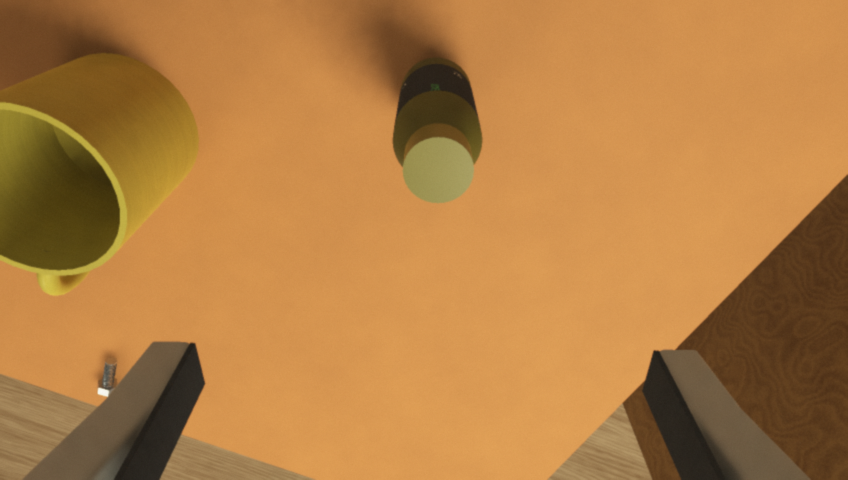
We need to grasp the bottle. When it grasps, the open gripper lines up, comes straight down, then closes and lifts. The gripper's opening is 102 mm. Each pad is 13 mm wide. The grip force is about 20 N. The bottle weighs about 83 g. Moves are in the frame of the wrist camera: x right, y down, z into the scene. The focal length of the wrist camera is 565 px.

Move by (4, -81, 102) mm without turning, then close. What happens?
It slips out as the fingers close.
